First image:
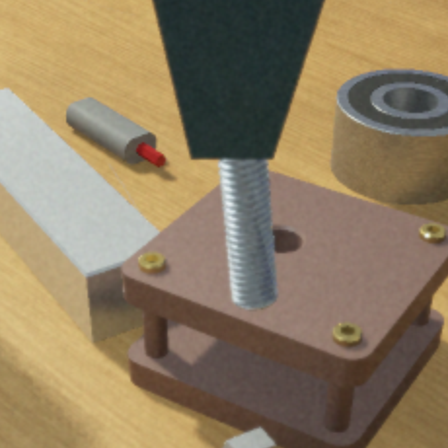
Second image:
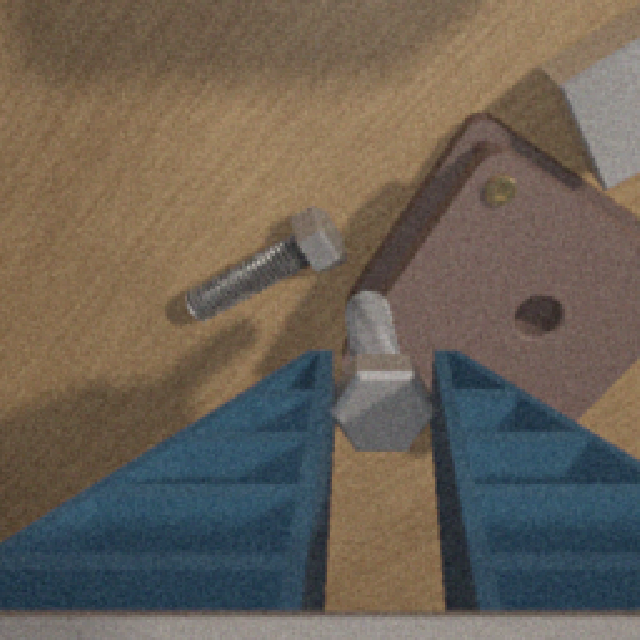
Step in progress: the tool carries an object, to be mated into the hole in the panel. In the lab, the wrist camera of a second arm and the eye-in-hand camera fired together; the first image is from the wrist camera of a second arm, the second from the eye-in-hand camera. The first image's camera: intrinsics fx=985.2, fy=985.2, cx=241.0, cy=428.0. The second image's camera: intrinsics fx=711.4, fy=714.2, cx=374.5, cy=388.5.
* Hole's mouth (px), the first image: [280, 238]
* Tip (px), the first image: [255, 298]
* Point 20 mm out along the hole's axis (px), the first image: [285, 147]
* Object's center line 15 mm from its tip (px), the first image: [248, 220]
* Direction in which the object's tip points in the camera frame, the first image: [0.08, 0.77, 0.64]
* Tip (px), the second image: [367, 310]
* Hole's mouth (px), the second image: [538, 318]
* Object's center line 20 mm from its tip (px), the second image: [375, 361]
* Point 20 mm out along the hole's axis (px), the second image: [560, 376]
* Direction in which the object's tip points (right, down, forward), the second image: [-0.07, -0.48, 0.87]
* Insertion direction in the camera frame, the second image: [0.00, -0.57, 0.82]
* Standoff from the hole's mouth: 8.9 mm
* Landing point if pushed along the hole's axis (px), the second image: [368, 287]
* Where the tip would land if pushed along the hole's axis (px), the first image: [253, 339]

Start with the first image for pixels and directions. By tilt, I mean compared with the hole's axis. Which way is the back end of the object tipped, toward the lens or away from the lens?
Away from the lens

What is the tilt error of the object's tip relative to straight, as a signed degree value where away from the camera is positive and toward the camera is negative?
-4°

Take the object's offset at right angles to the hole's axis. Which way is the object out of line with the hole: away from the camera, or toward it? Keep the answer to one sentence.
It is out of line toward the camera.

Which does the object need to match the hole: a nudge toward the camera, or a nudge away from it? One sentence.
It needs a nudge away from the camera.

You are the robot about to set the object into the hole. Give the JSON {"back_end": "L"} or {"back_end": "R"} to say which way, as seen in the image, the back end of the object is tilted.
{"back_end": "L"}

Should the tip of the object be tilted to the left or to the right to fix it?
The tip should be tilted to the left.

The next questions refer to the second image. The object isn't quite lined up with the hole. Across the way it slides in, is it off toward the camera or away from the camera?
toward

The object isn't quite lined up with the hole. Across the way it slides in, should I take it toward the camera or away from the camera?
away

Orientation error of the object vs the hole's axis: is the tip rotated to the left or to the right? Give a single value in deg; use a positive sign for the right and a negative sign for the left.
-5

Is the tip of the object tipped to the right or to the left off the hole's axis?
Left
